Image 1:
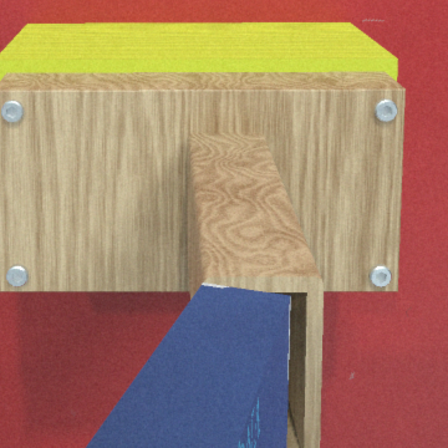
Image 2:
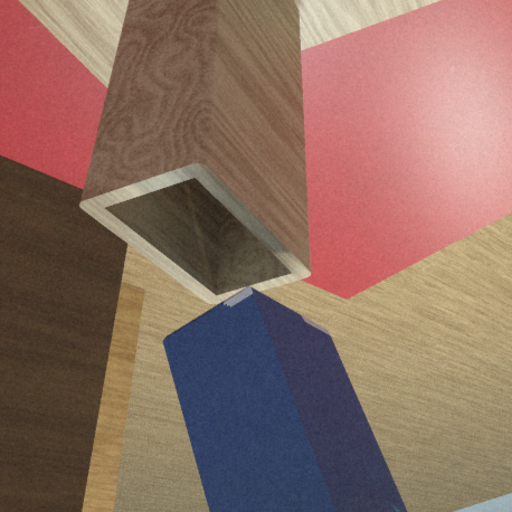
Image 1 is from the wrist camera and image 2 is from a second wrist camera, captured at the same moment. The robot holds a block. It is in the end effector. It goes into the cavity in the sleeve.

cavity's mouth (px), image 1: [262, 377]
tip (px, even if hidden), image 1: [243, 387]
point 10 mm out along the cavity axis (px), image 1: [270, 418]
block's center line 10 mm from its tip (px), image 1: [231, 419]
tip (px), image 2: [254, 331]
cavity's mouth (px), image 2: [206, 243]
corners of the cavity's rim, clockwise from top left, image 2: [104, 207], [194, 177], [292, 273], [216, 295]
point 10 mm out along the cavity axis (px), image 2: [202, 300]
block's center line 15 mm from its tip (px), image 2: [289, 426]
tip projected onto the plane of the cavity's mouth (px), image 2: [255, 256]
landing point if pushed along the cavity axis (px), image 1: [235, 336]
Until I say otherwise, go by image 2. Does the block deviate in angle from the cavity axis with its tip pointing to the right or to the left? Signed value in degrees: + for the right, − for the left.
-20
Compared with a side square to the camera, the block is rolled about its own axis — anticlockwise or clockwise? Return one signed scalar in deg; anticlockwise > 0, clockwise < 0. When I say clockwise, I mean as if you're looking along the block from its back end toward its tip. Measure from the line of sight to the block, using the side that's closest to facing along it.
19
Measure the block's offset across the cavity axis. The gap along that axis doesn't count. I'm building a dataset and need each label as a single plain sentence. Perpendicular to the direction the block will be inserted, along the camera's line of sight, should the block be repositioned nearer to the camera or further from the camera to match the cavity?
It should be repositioned nearer to the camera.
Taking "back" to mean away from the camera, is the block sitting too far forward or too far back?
too far back
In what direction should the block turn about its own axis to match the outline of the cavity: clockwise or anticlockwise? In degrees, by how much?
anticlockwise, 1°
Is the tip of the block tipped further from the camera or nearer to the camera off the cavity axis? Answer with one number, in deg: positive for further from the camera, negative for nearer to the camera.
-1
